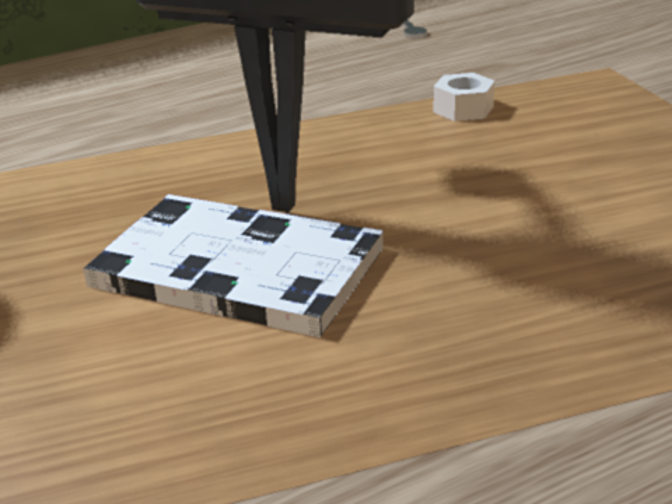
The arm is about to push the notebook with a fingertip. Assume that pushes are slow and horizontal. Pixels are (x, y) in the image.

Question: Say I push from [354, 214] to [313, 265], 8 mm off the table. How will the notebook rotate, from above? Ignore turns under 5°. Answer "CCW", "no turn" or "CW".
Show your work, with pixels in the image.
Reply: In the image, it goes mostly down.
The center of mass is at [236, 258].
The push's line passes right of the center of mass.
Pushing down, right of the center of mass, turns it clockwise.
Answer: CW
